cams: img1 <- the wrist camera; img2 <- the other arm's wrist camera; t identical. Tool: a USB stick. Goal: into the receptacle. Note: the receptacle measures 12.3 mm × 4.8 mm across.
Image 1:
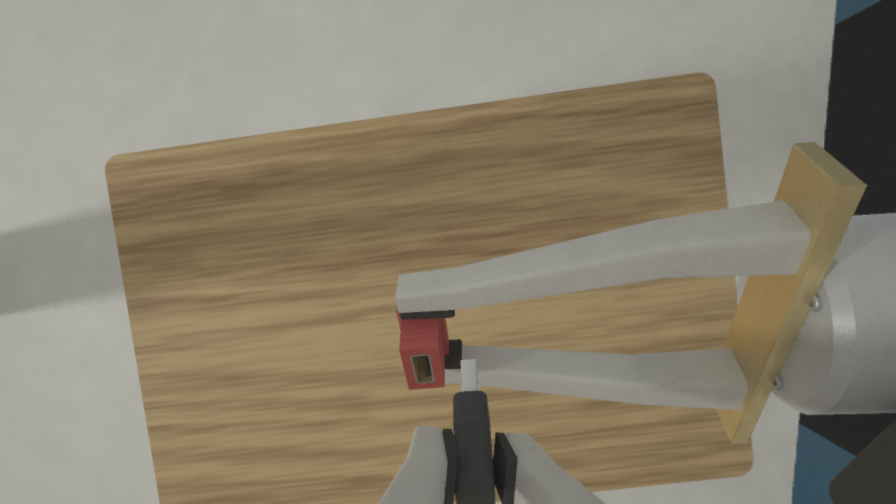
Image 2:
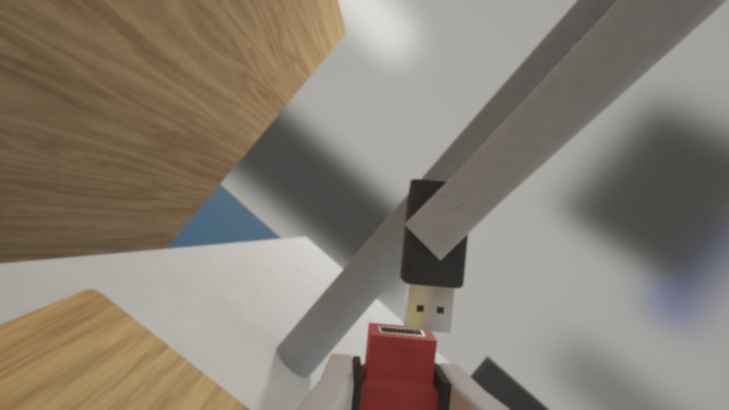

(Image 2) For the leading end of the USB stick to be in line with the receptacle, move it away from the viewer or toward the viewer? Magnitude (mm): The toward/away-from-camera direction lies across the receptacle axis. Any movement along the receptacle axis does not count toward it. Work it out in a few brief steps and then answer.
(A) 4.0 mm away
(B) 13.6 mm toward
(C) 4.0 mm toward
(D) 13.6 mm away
Image 2: tip at [426, 328], receptacle at [401, 331]
Image 1: tip at [470, 372], receptacle at [422, 369]
Let g be the gap along the axis, d the offset away from image 2's camera, and s the offset to the right in image 2
s ≈ 6.8 mm
In image 2 it looks 1.5 mm out along the axis: 0.95 g + 0.3 d - 0.01 s = 1.5
In image 1 it looks 13.9 mm across the axis (right is positive): -1.0 d + 0.04 s = 13.9
Solving: g = 6.0 mm, d = -13.6 mm
Final answer: D
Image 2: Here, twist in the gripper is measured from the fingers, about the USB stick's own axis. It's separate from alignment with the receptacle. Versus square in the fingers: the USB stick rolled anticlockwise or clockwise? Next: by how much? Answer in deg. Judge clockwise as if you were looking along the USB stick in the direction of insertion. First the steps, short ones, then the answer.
Across its tip, its midline runs from [403, 326] to [448, 330]
Square in the fingers, that would run from [403, 325] to [449, 332]
So it's rolled about 14° anticlockwise
Final answer: 14° anticlockwise
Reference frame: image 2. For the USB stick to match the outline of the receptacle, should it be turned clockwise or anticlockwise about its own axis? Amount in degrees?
1° clockwise
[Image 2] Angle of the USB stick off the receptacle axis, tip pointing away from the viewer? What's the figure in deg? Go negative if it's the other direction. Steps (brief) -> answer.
If it were straight, the USB stick would be seen about 73° from end-on
It's seen about 75° from end-on
Its rear end leans 75 - 73 = 2° away from the viewer, so its tip points toward the viewer
Final answer: -2
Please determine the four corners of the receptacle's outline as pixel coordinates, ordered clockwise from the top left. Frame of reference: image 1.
[412, 356], [428, 355], [433, 381], [417, 382]
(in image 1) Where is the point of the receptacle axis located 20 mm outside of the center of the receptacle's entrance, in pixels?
[421, 426]
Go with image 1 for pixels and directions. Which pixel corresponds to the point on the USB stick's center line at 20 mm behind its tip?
[472, 433]
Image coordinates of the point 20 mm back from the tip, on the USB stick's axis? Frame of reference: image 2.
[433, 253]
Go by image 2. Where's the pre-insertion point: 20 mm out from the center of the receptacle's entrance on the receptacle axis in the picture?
[408, 265]
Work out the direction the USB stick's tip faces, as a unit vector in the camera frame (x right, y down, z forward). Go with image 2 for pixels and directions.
[-0.09, 1.00, 0.00]
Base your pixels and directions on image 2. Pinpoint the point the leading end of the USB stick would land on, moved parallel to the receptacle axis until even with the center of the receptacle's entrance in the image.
[424, 350]
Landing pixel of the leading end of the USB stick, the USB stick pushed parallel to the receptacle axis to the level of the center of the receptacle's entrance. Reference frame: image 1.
[469, 356]
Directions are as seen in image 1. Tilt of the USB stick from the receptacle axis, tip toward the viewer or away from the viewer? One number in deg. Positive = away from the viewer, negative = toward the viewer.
0
